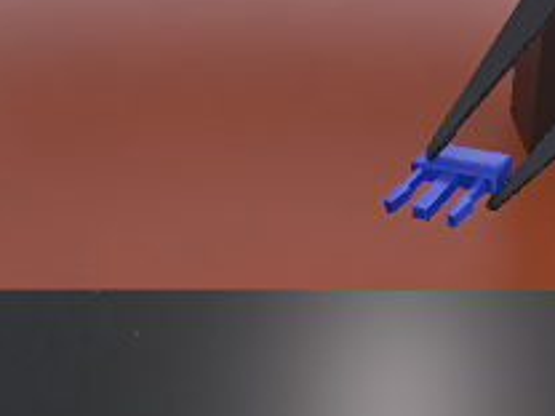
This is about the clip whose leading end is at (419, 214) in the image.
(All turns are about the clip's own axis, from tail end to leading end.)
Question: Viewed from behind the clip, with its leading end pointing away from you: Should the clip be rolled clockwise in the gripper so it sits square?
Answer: No

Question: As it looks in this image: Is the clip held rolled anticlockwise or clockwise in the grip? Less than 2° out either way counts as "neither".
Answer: Anticlockwise

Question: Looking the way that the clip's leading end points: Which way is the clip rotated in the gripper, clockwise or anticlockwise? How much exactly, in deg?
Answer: Clockwise, 29°
